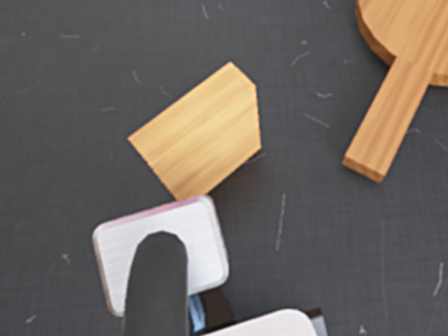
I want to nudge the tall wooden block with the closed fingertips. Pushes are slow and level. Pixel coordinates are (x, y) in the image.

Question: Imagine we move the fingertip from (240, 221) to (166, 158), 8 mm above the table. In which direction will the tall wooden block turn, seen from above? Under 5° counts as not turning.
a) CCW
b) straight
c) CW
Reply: c
